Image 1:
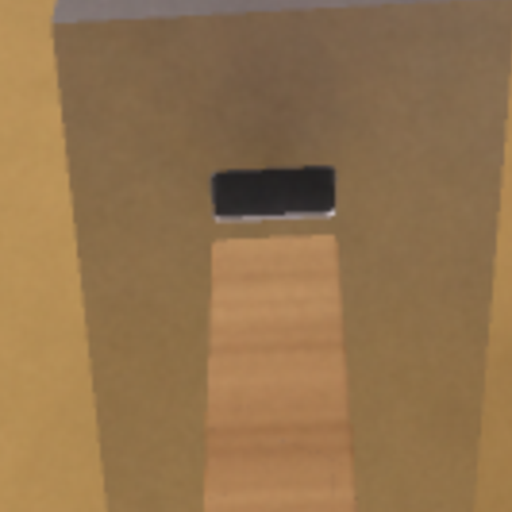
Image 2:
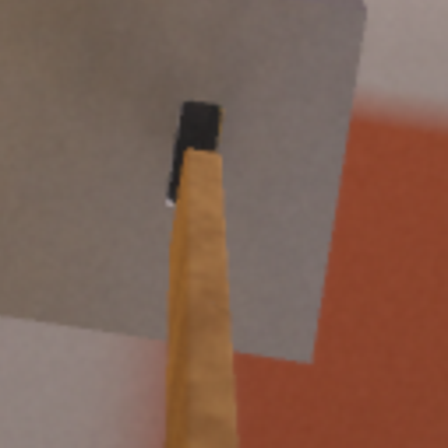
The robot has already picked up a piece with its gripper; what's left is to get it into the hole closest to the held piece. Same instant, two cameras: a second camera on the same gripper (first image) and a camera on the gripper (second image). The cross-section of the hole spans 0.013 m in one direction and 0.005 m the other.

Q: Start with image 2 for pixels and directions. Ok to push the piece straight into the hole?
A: Yes. It's lined up and straight, so guide it straight in.
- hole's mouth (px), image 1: (273, 194)
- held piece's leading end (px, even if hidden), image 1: (275, 255)
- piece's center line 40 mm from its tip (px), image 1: (279, 494)
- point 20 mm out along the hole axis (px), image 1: (275, 291)
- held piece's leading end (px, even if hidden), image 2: (195, 200)
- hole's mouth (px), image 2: (194, 155)
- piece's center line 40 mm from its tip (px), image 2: (198, 395)
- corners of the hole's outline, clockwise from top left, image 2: (183, 101), (222, 107), (206, 209), (166, 203)
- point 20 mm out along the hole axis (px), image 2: (195, 228)
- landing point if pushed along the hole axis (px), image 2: (194, 155)
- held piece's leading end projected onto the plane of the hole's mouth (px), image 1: (273, 194)
